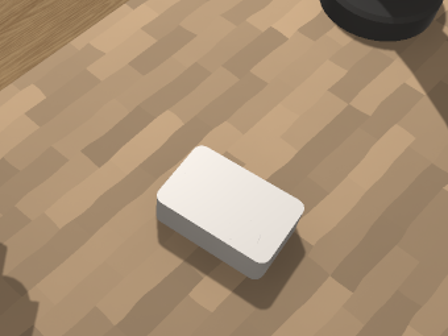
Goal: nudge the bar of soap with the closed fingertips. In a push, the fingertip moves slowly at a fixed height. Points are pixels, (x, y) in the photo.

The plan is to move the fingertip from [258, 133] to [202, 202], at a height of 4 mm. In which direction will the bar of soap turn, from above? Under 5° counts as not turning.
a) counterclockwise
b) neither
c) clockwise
a
